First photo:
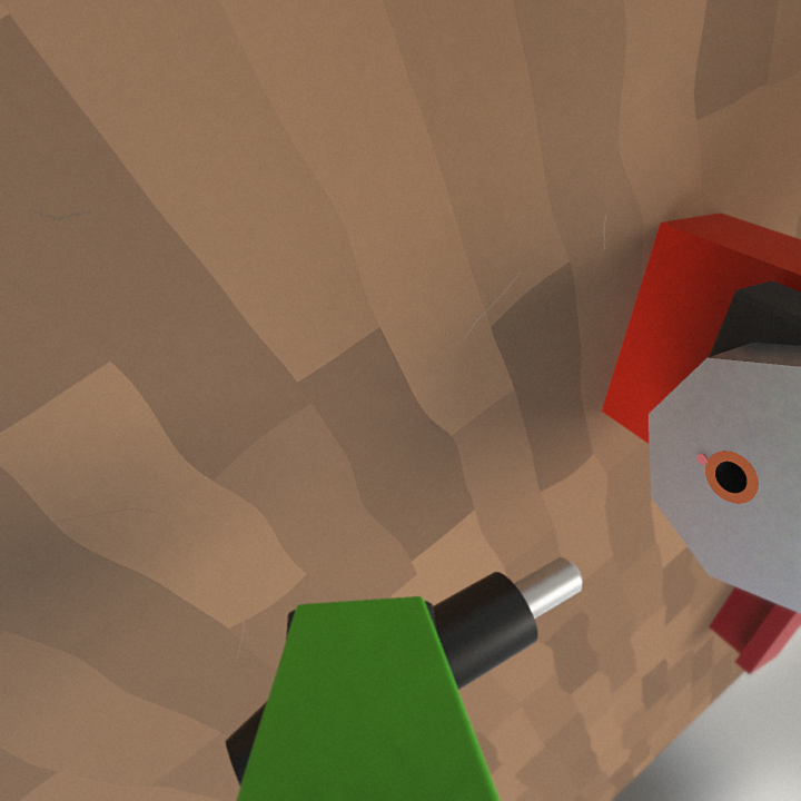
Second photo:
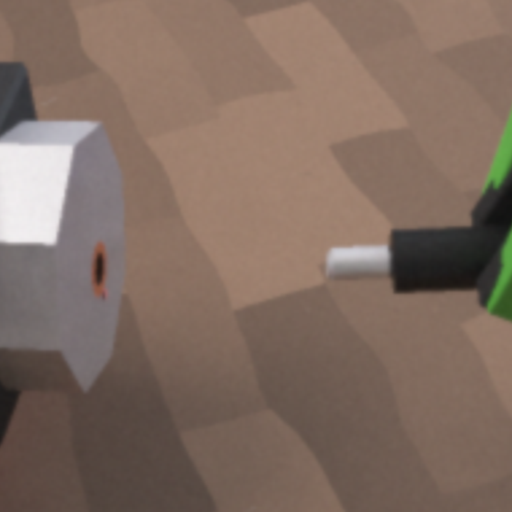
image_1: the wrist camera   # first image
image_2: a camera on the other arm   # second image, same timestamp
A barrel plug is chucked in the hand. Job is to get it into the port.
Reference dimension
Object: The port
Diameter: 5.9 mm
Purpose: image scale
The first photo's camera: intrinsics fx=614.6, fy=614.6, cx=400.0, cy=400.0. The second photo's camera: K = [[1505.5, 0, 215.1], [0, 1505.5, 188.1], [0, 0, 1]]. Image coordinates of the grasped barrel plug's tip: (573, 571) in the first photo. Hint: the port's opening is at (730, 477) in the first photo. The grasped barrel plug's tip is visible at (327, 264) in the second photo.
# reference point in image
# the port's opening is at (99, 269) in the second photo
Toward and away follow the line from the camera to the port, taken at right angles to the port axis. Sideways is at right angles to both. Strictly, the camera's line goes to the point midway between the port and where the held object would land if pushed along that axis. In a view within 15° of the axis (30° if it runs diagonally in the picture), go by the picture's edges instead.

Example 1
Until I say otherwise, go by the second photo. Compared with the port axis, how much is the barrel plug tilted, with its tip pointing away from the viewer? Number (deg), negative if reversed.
-9
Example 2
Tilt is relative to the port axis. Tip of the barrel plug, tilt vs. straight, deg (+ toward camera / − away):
9°
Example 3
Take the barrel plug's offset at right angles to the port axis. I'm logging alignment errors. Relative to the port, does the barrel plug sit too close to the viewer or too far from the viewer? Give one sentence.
It sits too far from the viewer.
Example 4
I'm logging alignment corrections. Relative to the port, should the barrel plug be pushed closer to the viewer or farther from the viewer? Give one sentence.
It should be pushed closer to the viewer.
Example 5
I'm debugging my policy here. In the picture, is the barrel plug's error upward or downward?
Upward
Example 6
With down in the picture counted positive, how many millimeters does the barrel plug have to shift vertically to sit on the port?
2.2 mm
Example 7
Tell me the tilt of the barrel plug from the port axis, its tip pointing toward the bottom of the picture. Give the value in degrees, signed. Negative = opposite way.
5
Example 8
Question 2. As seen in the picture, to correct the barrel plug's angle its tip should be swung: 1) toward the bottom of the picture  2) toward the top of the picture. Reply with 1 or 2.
2
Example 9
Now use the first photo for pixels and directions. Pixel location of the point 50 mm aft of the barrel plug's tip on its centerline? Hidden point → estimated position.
(252, 760)
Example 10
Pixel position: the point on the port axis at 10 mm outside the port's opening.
(695, 494)
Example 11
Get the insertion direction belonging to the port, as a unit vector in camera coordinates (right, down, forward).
[0.85, -0.24, 0.47]
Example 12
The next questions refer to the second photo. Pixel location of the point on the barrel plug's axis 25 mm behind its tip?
(476, 257)
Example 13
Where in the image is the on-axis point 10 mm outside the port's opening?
(155, 271)
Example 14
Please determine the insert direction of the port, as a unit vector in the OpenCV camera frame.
[-0.98, -0.03, 0.18]
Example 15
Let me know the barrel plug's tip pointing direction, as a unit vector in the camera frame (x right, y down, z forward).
[-1.00, 0.05, 0.02]
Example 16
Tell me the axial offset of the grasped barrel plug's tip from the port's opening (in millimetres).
39.3 mm
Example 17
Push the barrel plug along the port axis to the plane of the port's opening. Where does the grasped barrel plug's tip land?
(101, 256)
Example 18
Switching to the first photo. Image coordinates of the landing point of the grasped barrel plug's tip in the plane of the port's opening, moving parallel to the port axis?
(731, 490)
